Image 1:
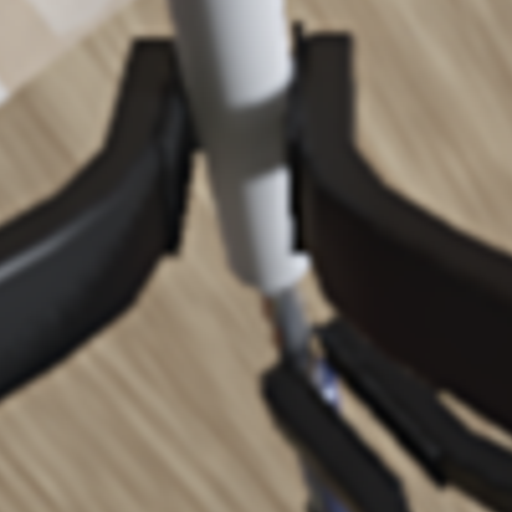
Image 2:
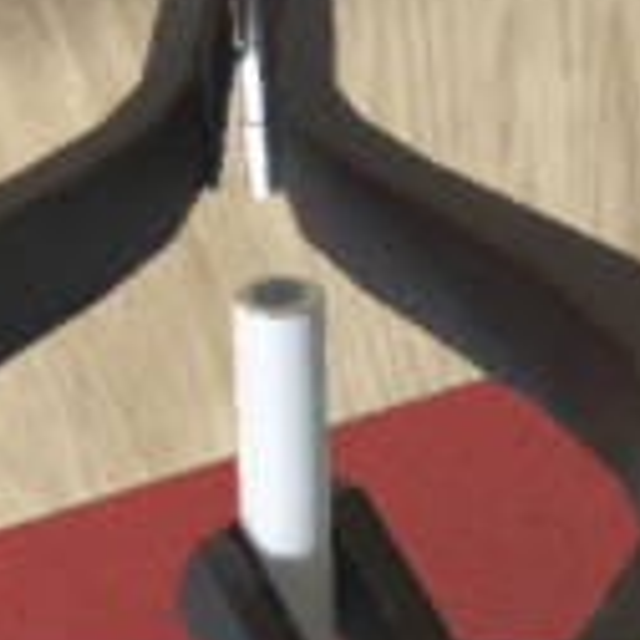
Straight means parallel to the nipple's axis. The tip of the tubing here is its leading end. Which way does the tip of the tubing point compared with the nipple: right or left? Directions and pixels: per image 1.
Left

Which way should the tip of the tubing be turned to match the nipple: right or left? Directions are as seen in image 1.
Right

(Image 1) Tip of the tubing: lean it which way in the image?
Right

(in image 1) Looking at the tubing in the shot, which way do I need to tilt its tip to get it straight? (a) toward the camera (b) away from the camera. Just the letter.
a

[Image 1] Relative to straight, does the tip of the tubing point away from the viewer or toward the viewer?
away

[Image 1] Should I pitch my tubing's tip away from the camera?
No.

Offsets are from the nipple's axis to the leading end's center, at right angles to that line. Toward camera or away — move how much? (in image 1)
1 mm away from the camera.
